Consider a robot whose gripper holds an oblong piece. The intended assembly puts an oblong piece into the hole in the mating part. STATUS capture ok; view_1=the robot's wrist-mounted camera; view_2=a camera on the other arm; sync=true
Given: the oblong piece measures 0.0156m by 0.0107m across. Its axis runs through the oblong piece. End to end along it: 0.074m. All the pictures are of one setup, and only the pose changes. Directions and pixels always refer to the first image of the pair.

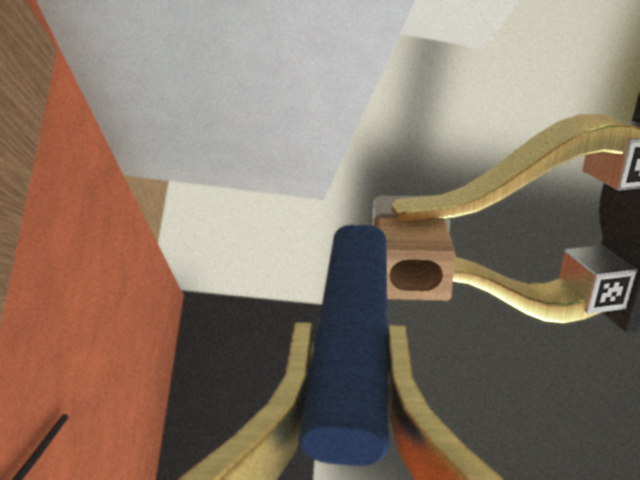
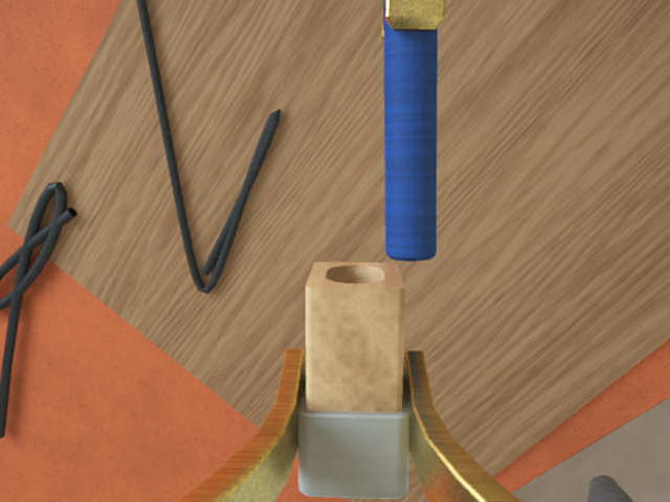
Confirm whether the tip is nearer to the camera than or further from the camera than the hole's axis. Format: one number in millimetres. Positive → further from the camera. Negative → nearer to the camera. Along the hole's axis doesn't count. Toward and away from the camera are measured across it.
-13.6
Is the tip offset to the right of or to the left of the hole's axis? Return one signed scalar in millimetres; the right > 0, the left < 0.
-15.7
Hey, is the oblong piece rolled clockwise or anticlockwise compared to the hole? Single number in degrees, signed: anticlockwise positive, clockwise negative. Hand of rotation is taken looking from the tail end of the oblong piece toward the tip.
-1
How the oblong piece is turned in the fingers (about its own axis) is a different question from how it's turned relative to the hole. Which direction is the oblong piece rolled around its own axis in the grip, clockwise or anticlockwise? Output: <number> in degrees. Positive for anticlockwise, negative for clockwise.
0
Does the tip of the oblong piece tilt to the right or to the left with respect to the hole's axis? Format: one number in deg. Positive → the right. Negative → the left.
2
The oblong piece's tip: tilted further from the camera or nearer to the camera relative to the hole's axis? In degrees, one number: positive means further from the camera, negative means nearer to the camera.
-1
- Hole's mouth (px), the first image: (416, 275)

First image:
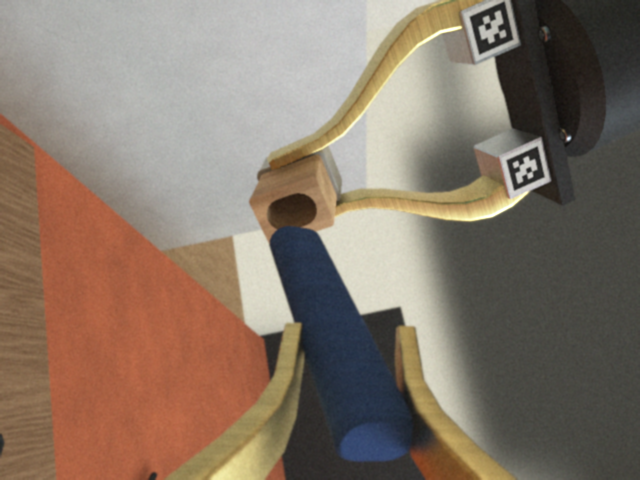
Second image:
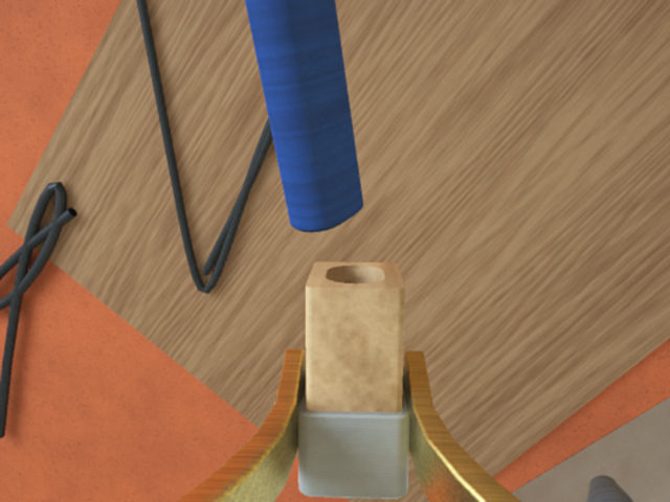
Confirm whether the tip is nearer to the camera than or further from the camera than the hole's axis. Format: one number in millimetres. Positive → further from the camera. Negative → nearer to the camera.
4.1
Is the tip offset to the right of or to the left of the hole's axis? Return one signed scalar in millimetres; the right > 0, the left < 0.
3.2
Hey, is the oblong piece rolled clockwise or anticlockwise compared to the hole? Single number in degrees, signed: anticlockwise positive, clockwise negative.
-37
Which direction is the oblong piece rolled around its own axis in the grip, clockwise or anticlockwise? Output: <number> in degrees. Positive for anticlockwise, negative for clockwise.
-16
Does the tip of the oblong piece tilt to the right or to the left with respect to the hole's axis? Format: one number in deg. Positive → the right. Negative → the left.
-17
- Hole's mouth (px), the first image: (291, 212)

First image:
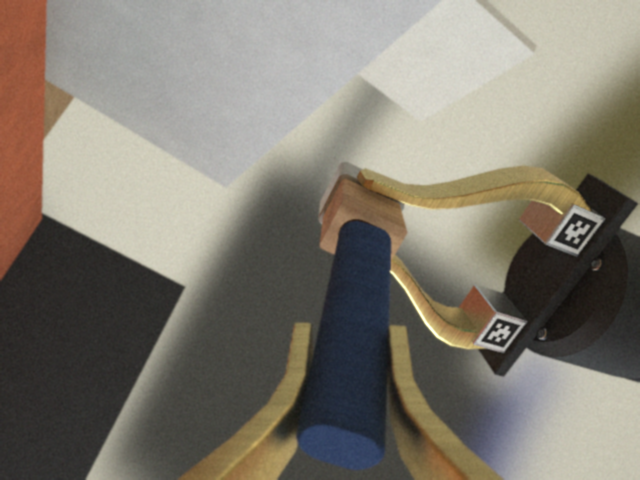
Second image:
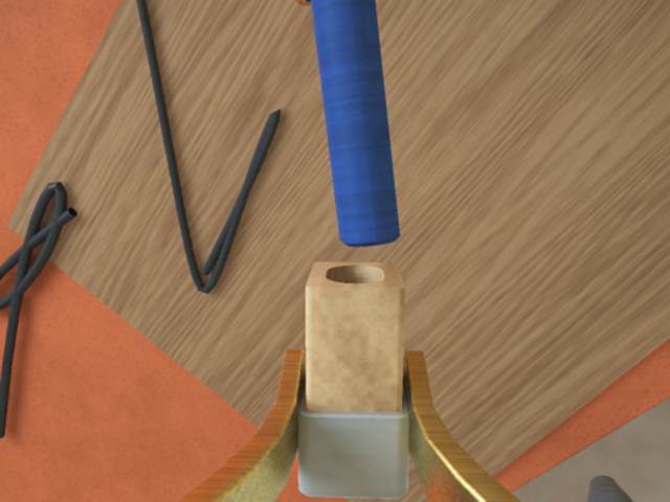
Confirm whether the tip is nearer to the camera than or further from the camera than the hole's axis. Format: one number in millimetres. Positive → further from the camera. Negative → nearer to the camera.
-2.8
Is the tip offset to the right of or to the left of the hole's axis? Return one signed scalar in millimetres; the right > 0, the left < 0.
0.5
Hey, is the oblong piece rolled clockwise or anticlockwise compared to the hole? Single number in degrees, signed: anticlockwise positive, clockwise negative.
9
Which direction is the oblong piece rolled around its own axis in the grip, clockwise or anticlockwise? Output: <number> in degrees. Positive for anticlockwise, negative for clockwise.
-17
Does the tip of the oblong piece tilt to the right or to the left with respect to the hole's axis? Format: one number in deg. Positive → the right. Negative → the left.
6
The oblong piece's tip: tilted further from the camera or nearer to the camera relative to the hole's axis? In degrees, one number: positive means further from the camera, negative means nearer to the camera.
-5
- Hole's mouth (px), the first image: (363, 239)
